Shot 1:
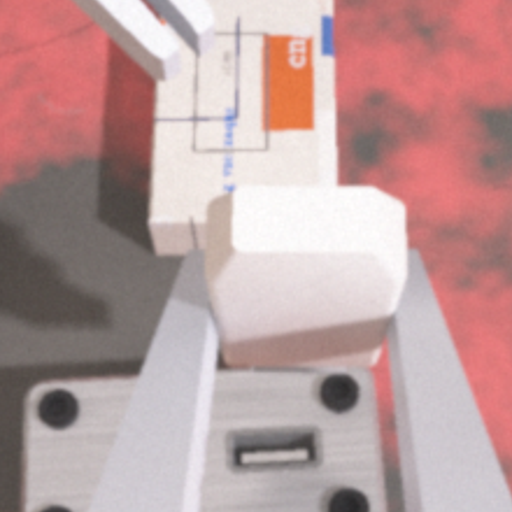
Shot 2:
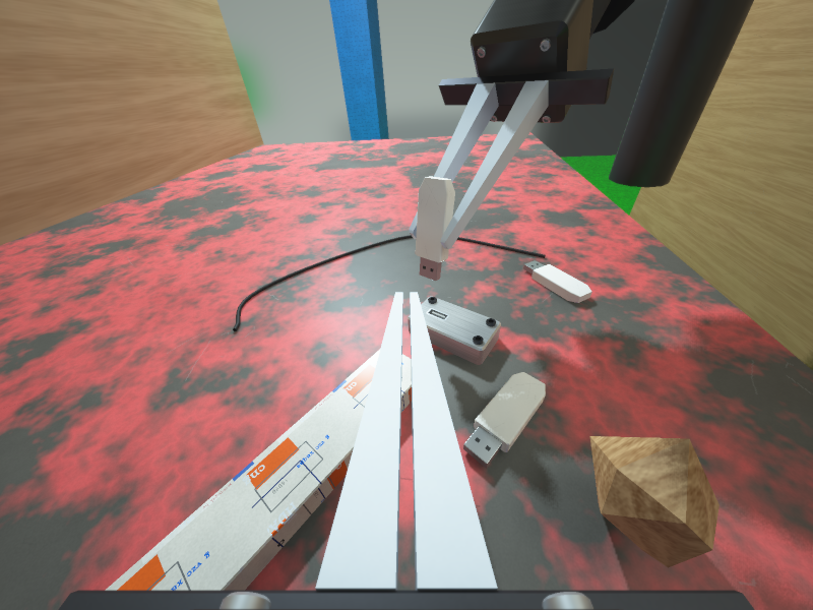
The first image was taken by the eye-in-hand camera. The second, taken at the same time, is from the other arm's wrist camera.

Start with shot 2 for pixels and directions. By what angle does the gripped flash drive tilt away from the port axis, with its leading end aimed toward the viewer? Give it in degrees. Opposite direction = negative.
8

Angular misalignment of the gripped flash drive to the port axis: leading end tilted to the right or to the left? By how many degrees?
left, 5°

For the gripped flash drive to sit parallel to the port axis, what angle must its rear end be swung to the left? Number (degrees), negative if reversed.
5

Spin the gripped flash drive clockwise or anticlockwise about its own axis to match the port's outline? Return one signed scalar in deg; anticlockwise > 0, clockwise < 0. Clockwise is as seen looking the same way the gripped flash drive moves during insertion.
3

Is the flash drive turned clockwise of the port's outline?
Yes.
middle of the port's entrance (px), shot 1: (274, 449)
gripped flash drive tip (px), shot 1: (299, 355)
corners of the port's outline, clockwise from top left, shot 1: (231, 436), (314, 431), (317, 462), (232, 467)
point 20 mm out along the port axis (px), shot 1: (270, 401)
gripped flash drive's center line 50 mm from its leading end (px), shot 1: (306, 229)
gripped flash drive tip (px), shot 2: (429, 276)
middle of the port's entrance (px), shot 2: (437, 314)
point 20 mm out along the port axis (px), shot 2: (437, 288)
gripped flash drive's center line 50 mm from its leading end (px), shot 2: (437, 184)
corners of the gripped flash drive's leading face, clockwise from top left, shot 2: (419, 275), (423, 272), (440, 278), (435, 281)
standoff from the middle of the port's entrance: 28.6 mm
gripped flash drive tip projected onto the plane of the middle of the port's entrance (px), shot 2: (430, 314)
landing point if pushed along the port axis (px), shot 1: (300, 429)
